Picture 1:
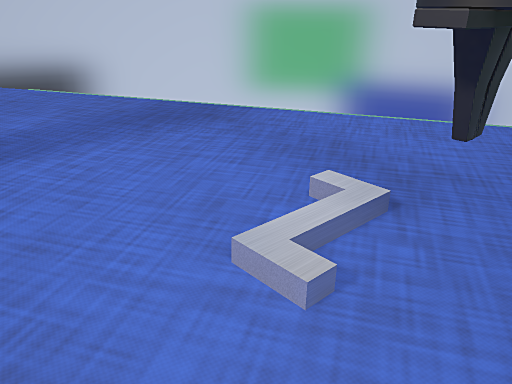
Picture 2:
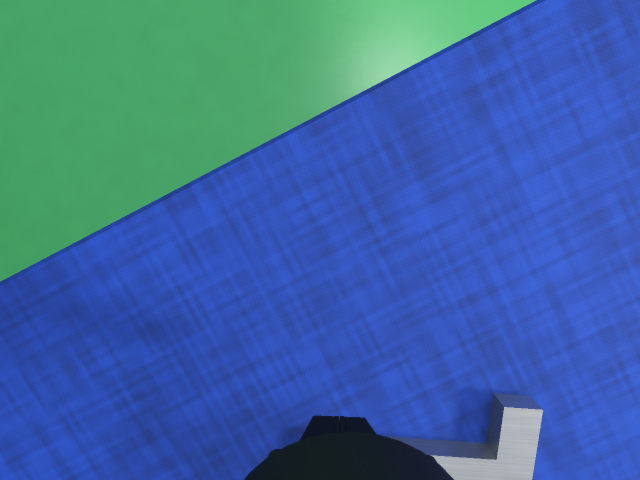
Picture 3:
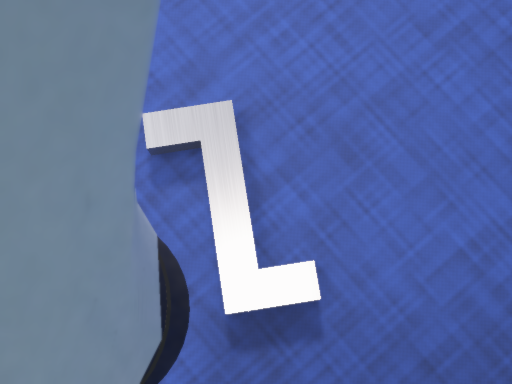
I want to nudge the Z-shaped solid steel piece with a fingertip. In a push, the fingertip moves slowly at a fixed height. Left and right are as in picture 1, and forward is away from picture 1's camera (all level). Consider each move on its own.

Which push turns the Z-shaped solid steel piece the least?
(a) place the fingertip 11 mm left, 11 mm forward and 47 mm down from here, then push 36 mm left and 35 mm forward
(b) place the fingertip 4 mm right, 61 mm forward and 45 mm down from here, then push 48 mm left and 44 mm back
(b)

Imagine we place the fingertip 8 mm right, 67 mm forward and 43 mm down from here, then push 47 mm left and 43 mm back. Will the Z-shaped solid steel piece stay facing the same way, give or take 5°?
Yes

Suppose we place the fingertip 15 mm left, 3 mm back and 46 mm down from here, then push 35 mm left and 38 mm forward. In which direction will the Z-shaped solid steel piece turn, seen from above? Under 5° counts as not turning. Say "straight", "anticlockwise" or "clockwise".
anticlockwise

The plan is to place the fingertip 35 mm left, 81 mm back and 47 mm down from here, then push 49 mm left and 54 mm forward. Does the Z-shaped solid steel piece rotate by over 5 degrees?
Yes

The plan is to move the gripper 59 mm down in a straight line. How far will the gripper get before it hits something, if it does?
About 52 mm

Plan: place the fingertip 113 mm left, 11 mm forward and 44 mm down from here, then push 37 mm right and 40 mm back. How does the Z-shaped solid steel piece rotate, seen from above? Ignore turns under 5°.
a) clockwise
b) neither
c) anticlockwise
c
